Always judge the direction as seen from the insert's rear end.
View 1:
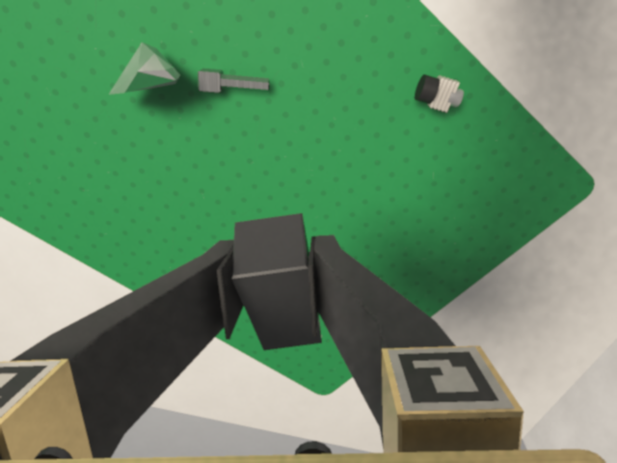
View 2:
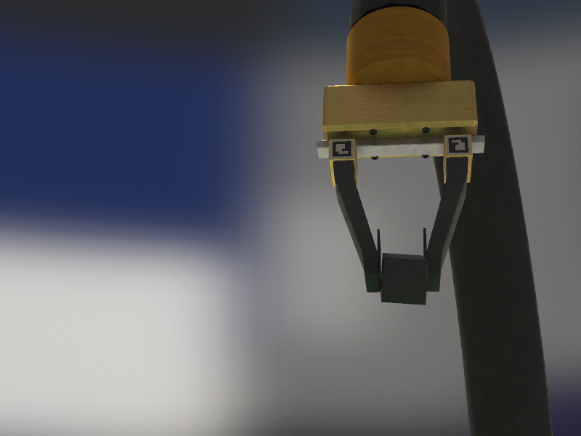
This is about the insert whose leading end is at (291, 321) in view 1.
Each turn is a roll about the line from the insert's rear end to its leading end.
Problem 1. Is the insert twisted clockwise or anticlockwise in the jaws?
anticlockwise

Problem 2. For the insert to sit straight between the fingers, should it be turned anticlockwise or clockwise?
clockwise
